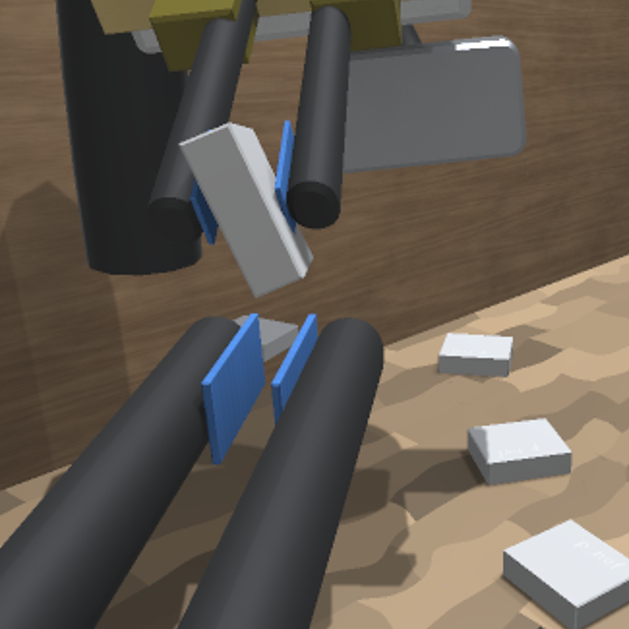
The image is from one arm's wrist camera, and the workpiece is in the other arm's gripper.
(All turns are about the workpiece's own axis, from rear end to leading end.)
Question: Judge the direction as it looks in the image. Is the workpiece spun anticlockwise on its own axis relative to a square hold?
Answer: yes
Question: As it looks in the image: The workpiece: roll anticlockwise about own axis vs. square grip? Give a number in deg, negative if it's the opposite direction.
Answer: 16
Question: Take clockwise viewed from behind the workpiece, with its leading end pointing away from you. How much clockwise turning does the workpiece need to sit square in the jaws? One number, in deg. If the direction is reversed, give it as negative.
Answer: -16
